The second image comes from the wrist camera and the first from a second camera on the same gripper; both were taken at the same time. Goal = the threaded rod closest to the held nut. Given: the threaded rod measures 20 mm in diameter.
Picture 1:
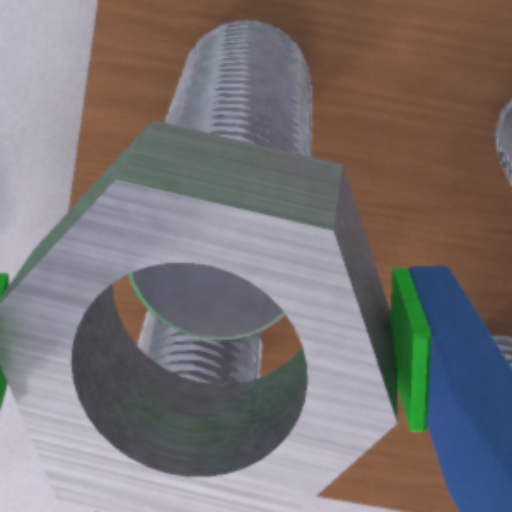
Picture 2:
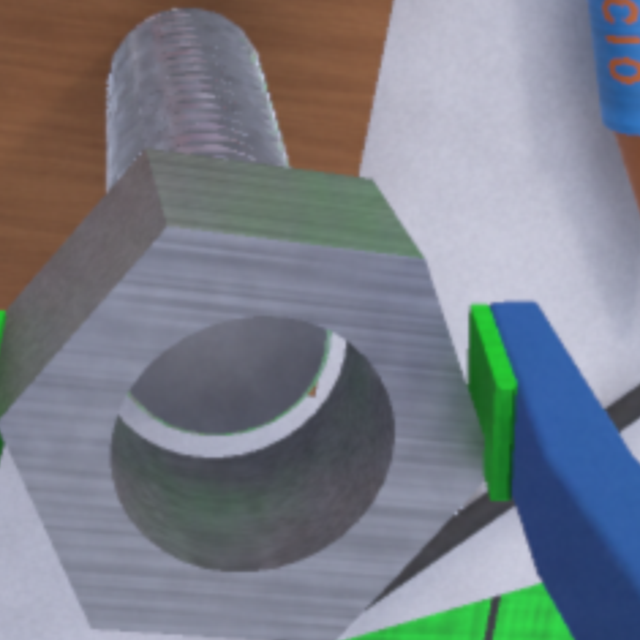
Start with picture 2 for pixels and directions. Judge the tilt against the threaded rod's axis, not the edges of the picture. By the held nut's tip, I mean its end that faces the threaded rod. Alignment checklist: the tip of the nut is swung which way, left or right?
left
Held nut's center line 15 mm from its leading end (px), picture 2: x=250, y=434
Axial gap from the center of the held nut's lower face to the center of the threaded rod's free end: 4.4 mm
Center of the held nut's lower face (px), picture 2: x=222, y=345
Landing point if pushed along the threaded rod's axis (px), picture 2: x=219, y=321
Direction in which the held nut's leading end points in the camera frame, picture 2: [-0.17, -0.32, 0.93]
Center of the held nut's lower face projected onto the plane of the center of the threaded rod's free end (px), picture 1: x=218, y=273
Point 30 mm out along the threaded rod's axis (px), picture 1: x=193, y=397
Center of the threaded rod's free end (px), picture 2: x=220, y=340
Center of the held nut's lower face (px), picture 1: x=215, y=290
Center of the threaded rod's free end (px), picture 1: x=217, y=256

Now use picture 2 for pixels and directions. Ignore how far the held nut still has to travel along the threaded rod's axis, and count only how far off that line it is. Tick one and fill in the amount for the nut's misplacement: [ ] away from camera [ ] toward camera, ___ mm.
Toward camera, 1.9 mm
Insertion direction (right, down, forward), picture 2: [-0.10, -0.34, 0.93]
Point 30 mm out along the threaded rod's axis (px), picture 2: x=248, y=546

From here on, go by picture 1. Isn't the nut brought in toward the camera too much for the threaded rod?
No

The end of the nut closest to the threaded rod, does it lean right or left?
It leans right.

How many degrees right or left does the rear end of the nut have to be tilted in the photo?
4° right.
